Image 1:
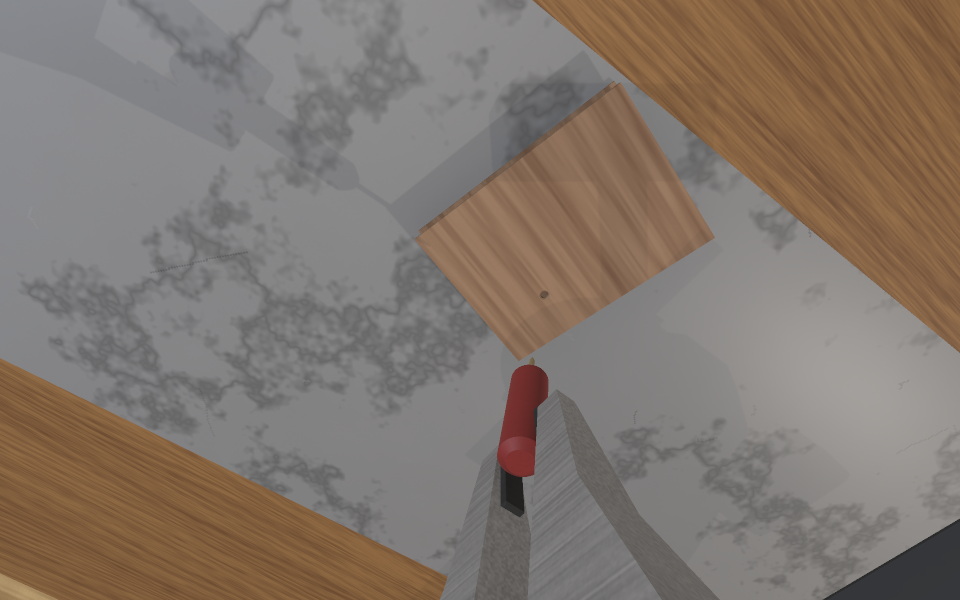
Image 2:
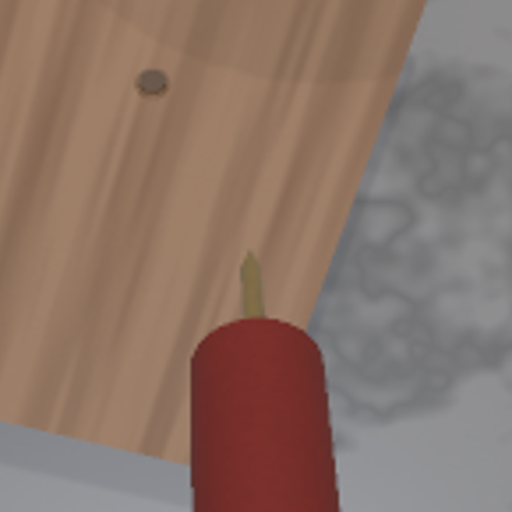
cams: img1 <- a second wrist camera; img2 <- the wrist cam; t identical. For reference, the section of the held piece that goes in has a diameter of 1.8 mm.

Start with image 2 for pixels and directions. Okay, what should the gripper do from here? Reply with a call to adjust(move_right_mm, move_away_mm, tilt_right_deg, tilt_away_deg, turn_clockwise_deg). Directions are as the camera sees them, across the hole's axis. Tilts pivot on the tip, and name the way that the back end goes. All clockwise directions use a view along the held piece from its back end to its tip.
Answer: adjust(-8.7, -1.8, 0, -9, 0)
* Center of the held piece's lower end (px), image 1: (532, 357)
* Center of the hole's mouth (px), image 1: (544, 295)
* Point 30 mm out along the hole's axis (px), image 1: (552, 334)
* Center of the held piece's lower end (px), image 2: (249, 251)
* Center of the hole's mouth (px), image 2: (152, 83)
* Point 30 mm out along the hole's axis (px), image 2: (150, 216)
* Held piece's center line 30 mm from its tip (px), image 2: (264, 496)
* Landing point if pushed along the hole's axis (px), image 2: (236, 96)
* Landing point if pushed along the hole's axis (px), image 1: (526, 309)
